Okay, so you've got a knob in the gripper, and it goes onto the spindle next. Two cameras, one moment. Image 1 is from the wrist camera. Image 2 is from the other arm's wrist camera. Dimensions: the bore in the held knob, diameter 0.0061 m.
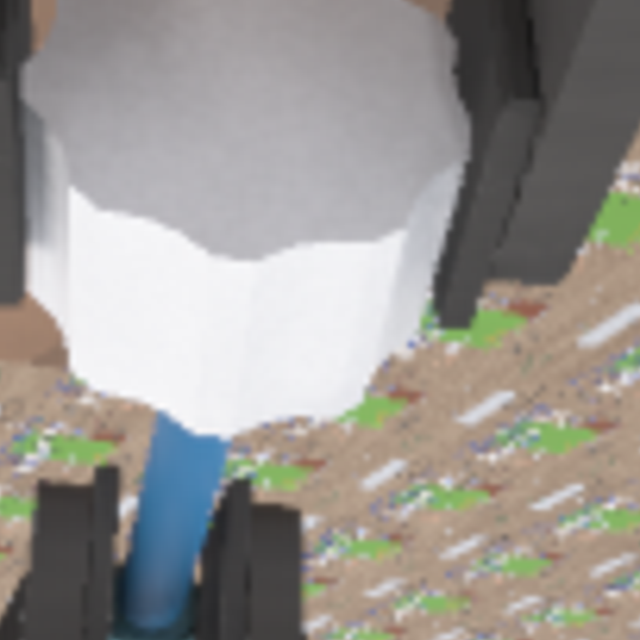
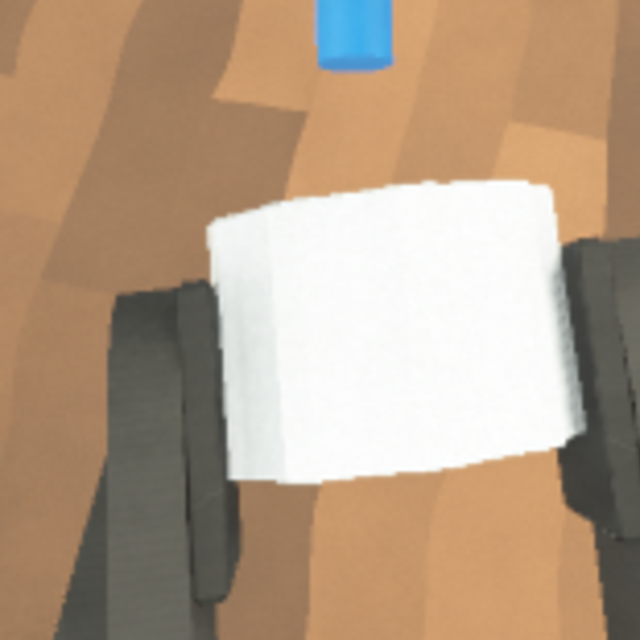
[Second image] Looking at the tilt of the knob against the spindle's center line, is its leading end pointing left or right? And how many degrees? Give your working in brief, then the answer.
Leading end at (380, 207)
10 mm back along its center line: (395, 358)
If it were straight, that would be at (383, 359)
The difference has a component of 12.2 px right
At about 15.03 px/mm, that's 12.2 / 15.03 = 0.8 mm
Its rear end leans asin(0.8 / 10) = 5° that way, so its leading end points left
Answer: Left, 5°

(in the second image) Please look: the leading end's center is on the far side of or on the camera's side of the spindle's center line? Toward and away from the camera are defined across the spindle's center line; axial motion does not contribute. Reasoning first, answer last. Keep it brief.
The second image: leading end at (380, 207), spindle at (355, 64)
The first image: leading end at (228, 276), spindle at (220, 326)
Let g be the gap along the axis, d the offset away from the second image's camera, and s the offset to the right in the second image
s ≈ 1.6 mm
In the second image it looks 10.0 mm out along the axis: 0.98 g + 0.22 d = 10.0
In the first image it looks 3.0 mm out along the axis: 0.62 g + 0.76 d - 0.2 s = 3.0
Solving: g = 11.3 mm, d = -4.8 mm
Answer: Camera's side
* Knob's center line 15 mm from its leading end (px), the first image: (250, 95)
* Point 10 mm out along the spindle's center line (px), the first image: (245, 229)
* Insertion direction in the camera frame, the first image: [-0.20, 0.47, 0.86]
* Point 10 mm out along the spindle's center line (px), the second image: (357, 196)
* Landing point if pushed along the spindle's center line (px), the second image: (376, 48)
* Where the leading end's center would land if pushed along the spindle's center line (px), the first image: (201, 384)
